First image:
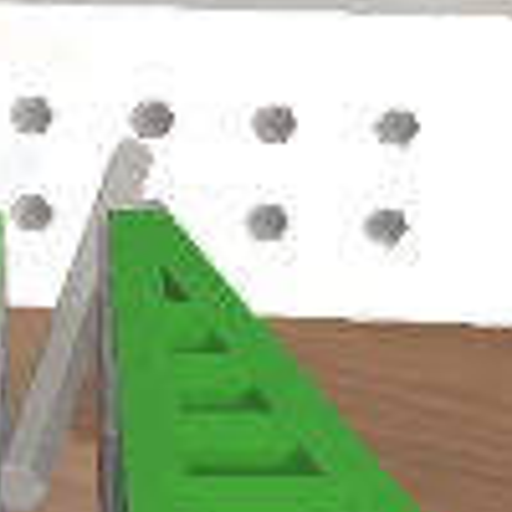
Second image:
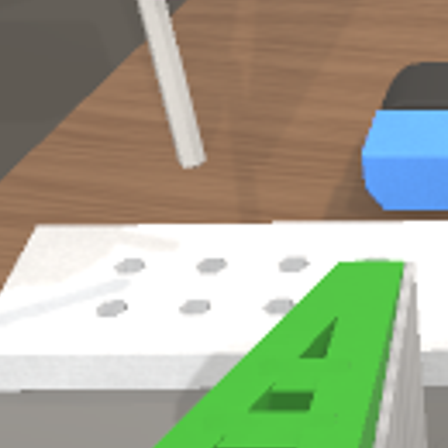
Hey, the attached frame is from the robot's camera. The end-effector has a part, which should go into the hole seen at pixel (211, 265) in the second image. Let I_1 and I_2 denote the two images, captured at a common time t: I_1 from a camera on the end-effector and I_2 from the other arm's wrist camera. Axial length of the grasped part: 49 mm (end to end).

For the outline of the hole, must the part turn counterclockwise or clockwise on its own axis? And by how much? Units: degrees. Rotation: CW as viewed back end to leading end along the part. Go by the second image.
Hard to tell from this view: probably between 12° clockwise and 22° counterclockwise. I'd look again from closer, or from another side.
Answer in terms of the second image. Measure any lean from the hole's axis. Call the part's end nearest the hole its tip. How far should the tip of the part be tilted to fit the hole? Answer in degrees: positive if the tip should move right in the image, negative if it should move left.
-5°
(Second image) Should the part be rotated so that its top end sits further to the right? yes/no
yes
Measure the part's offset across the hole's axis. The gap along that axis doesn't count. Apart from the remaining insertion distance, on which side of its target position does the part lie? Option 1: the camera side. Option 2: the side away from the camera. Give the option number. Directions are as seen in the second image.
2
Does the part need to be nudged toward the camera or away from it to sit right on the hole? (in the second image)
Toward it
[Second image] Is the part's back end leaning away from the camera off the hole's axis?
yes
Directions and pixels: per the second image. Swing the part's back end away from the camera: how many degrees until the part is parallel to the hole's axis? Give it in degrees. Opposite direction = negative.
-6
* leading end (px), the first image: x=133, y=155
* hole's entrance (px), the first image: x=152, y=119
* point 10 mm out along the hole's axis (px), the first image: x=148, y=175
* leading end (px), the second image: x=192, y=163
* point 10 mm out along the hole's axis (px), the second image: x=200, y=199
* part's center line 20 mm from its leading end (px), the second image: x=155, y=17
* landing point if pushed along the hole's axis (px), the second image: x=207, y=251
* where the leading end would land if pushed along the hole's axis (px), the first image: x=138, y=82
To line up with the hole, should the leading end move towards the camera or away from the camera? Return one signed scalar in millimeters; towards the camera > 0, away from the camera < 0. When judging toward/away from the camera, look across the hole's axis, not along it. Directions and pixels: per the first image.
-3.6
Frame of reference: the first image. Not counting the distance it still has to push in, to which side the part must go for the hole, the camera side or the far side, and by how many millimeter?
To the far side, 3.6 mm.
